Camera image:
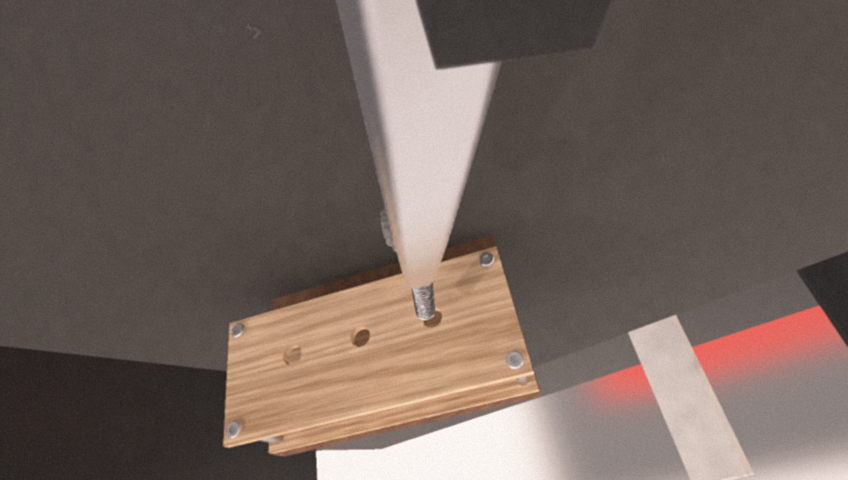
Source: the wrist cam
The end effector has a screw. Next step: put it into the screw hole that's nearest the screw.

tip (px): [425, 311]
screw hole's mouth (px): [431, 317]
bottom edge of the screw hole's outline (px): [431, 327]
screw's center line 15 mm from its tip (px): [422, 291]
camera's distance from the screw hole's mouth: 19.5 cm
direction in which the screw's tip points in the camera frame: [0.08, 0.62, 0.78]
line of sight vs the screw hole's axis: 24.3°
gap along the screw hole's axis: 14 mm
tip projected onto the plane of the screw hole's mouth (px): [434, 323]
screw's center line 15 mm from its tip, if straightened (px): [414, 297]
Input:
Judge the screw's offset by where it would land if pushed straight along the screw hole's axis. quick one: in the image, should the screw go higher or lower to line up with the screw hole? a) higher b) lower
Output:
a
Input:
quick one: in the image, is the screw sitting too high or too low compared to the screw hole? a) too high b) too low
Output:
b
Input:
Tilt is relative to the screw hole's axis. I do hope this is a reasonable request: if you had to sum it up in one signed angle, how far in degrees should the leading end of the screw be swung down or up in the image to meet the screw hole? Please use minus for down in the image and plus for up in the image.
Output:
+9.8°
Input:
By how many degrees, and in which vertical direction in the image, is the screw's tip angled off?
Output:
9.8° down
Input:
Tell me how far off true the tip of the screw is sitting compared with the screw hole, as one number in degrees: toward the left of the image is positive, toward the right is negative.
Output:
11.2°
